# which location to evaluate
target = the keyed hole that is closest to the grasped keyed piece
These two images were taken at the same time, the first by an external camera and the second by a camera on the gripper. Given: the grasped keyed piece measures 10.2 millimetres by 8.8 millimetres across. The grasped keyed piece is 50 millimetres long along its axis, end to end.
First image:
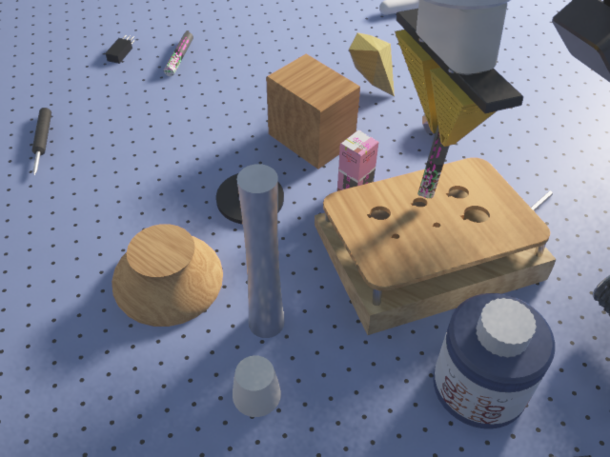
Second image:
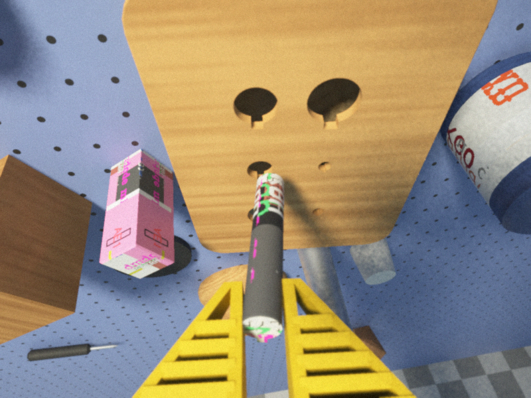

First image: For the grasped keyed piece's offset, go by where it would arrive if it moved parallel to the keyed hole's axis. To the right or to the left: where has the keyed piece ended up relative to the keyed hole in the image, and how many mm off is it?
To the right, 3.3 mm
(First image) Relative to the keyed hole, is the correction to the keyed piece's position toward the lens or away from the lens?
Away from the lens
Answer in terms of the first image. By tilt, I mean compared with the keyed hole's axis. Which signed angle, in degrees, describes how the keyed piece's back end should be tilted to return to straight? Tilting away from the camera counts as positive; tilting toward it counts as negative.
-11.5°
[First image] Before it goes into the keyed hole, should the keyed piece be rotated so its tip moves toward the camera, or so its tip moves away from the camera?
It should be rotated so its tip moves away from the camera.
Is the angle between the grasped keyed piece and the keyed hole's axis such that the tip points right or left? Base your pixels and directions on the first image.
left
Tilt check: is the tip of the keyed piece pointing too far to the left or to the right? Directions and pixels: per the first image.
left
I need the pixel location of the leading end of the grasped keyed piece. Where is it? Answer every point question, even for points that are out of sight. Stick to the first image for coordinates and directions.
(426, 194)
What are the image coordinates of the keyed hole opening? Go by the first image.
(420, 202)
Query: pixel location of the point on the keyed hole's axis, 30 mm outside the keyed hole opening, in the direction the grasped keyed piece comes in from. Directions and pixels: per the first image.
(424, 163)
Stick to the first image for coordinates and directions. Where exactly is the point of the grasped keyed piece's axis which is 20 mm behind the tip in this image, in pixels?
(435, 165)
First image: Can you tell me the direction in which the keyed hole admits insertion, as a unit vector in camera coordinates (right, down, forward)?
[0.03, 0.73, 0.69]
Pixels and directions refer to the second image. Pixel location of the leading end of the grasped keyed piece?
(270, 184)
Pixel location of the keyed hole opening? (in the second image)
(260, 170)
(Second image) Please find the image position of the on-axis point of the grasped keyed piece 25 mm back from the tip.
(266, 240)
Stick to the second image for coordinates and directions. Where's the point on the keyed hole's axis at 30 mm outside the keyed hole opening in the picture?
(264, 248)
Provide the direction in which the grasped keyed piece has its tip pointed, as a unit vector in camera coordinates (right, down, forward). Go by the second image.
[0.05, -0.64, 0.77]
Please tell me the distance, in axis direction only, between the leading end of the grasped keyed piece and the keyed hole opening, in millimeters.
8.0 mm
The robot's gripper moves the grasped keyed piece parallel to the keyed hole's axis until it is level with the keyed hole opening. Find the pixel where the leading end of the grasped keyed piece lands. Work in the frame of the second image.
(269, 165)
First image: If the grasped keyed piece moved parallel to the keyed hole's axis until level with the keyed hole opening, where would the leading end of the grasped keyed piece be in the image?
(425, 204)
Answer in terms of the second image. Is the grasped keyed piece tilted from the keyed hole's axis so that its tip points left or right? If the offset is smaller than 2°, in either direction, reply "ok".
right
